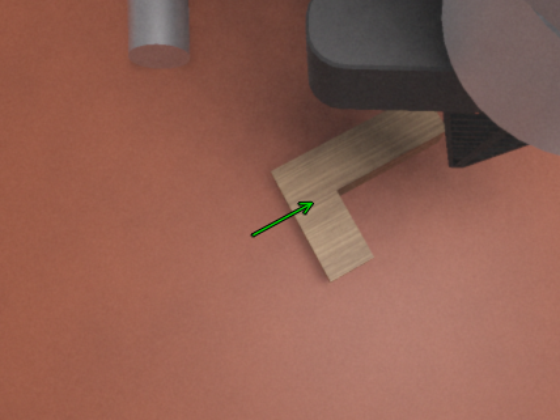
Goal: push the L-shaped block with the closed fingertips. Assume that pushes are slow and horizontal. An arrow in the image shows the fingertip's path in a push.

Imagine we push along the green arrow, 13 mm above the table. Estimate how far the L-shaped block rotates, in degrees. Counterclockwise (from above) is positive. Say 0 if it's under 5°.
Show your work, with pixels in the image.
The push goes from (252, 235) to (311, 203).
In the image, it goes mostly right.
The center of mass is at (351, 180).
The push's line passes through the center of mass.
Pushing right, through the center of mass, slides it with almost no turn.
Answer: 0
